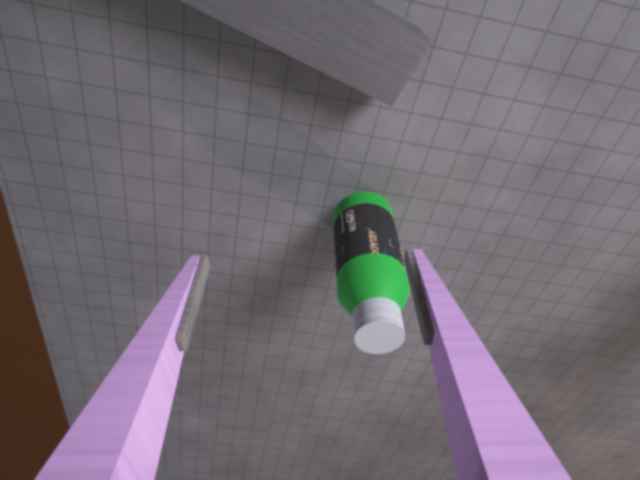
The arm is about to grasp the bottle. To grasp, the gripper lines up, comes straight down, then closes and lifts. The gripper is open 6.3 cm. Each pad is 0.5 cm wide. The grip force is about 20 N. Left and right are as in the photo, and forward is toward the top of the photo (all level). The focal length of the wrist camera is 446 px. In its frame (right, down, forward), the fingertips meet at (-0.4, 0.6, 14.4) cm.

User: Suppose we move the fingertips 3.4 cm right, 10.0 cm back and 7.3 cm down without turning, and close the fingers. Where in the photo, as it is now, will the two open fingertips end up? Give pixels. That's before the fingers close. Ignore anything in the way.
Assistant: (315, 306) and (422, 304)

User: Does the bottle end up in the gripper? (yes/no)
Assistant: yes

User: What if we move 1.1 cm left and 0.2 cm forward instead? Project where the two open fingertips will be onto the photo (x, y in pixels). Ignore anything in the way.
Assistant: (174, 255) and (371, 249)

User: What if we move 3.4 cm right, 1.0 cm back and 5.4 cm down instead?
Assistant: (315, 195) and (461, 191)
